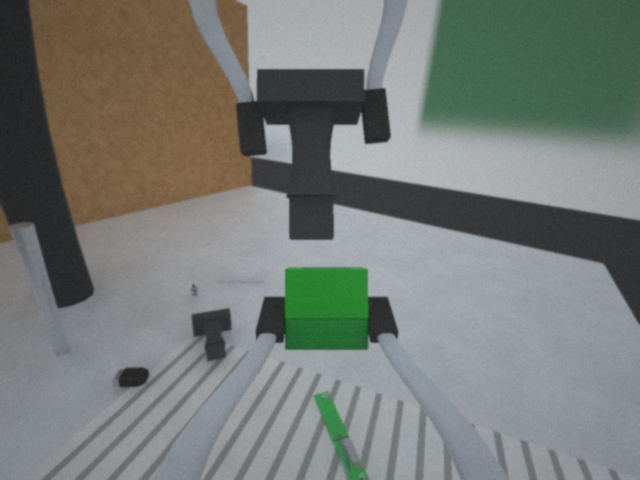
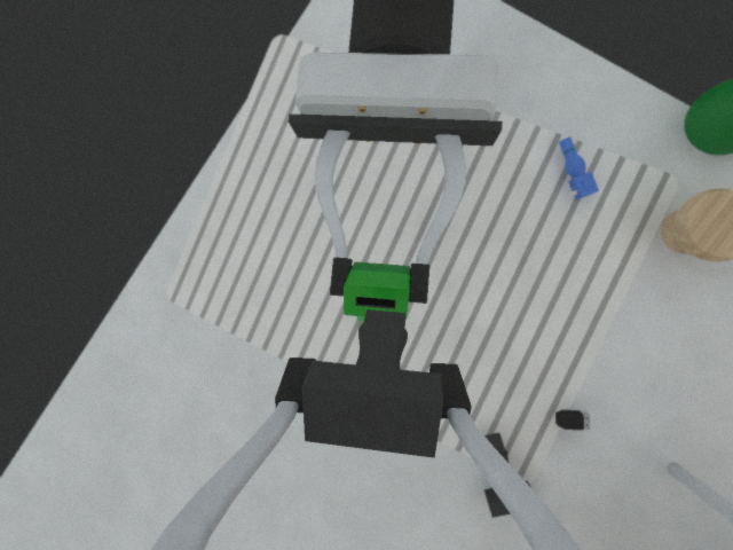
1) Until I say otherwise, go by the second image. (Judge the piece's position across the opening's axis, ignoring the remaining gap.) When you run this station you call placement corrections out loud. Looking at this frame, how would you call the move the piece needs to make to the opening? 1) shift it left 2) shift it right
1
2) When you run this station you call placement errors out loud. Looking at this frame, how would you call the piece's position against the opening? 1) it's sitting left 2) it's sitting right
2
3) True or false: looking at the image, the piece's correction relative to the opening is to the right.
False
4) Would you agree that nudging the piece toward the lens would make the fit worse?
Yes
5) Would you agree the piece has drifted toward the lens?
Yes
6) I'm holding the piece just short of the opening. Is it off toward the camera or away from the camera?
It's off toward the camera.
